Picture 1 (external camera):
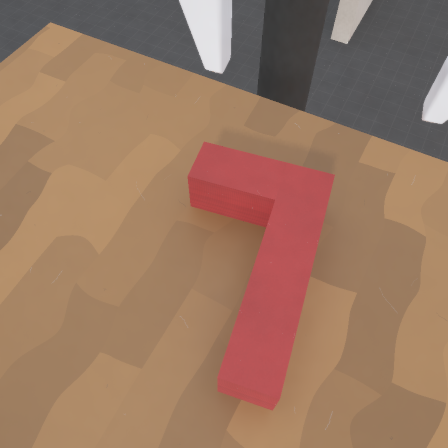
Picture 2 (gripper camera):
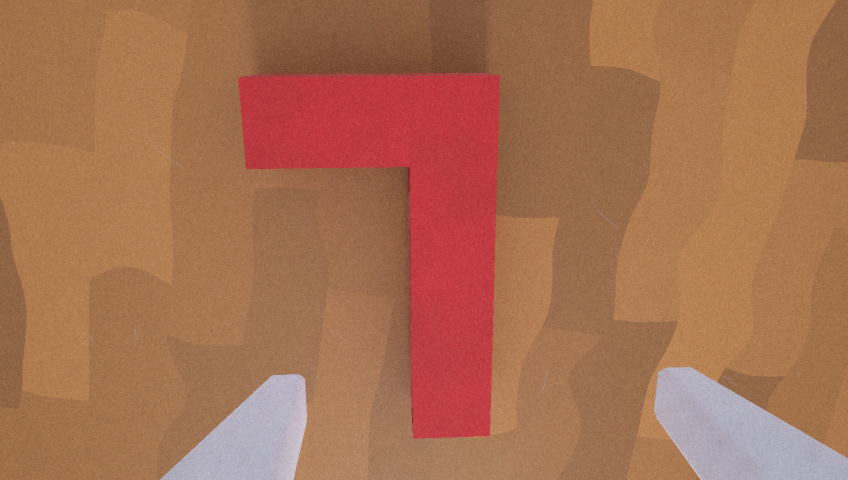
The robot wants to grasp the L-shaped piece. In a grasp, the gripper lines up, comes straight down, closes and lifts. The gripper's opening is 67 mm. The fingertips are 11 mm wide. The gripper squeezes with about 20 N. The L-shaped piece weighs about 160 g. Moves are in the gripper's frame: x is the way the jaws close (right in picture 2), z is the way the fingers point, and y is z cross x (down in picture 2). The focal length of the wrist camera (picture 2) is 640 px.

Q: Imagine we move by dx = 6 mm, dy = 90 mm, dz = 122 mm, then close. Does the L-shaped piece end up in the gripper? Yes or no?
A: No

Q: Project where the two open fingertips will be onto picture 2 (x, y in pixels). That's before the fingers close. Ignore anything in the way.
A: (369, 439) and (531, 435)

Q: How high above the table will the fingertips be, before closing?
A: 14 mm
